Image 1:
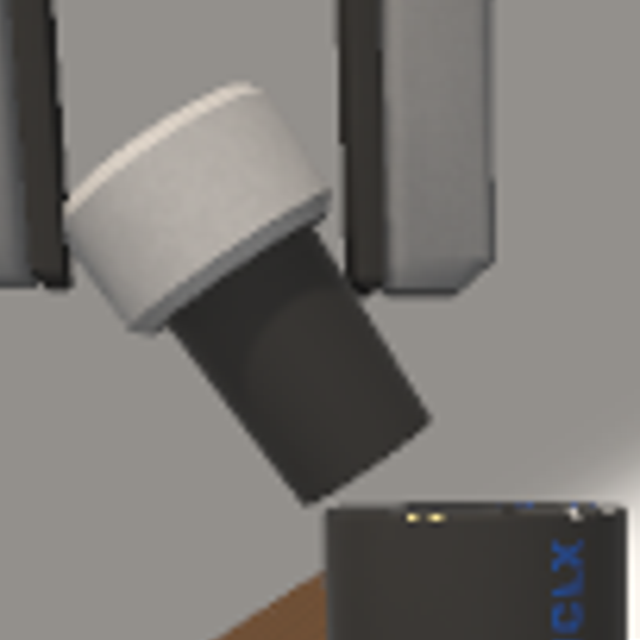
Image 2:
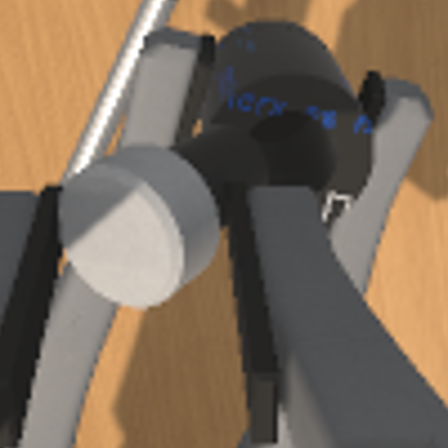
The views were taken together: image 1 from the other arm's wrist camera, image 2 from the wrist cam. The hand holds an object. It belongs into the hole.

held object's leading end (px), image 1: (367,462)
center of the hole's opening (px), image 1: (475,507)
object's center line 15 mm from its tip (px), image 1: (244,282)
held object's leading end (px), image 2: (229,166)
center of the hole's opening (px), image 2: (288,158)
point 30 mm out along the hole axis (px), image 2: (319,262)
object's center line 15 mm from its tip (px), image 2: (163,208)
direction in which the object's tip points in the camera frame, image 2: [0.53, -0.40, 0.74]
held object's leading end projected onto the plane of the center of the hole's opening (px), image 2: (227,157)
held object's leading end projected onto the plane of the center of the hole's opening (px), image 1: (369,508)

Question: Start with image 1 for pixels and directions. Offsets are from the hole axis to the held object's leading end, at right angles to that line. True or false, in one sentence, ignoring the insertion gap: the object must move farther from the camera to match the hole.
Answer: True, it must move farther from the camera.

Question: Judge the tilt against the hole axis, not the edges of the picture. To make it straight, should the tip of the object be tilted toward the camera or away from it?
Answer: The tip should be tilted 7° toward the camera.

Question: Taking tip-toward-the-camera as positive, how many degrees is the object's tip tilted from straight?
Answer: -7 degrees

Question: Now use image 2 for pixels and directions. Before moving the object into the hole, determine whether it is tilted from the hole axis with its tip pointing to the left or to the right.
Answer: right

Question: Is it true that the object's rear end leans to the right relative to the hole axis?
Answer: no

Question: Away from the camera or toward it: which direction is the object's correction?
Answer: Away from the camera.

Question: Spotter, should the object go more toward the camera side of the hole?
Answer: No
